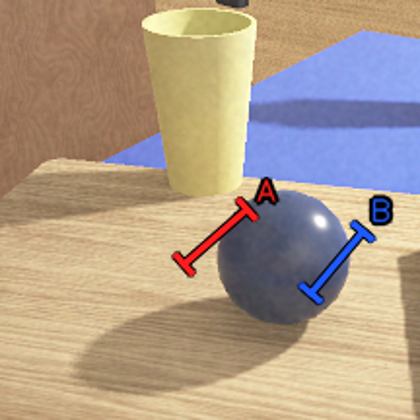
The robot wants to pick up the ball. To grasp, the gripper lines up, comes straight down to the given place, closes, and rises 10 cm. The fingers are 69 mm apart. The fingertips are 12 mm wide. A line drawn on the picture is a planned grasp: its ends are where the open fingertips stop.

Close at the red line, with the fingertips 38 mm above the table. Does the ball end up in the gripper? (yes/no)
no
